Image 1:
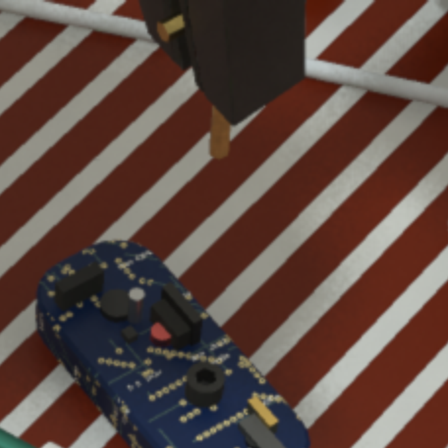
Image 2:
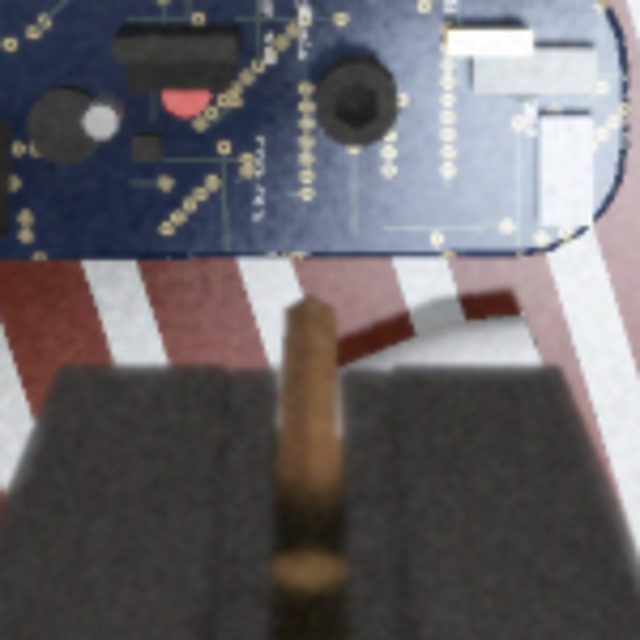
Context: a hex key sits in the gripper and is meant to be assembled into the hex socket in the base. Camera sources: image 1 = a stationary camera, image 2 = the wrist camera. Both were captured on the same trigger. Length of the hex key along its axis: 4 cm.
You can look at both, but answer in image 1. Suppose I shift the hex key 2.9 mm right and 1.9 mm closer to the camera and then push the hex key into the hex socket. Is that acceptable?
Yes. It's already straight, so go ahead.
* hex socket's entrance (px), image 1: (205, 377)
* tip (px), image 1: (218, 152)
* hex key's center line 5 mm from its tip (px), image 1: (220, 133)
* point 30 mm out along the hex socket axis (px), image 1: (218, 281)
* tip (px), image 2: (309, 321)
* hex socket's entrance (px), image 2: (356, 105)
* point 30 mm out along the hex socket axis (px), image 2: (359, 182)
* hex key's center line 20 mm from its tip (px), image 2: (309, 447)
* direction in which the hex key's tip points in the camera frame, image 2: [0.00, -0.13, 0.99]
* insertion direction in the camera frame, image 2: [0.01, -0.09, 1.00]
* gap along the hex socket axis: 63.2 mm
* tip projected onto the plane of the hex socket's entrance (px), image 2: (319, 116)
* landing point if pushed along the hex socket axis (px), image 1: (191, 367)
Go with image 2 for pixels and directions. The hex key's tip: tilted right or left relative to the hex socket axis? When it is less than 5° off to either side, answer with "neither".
neither
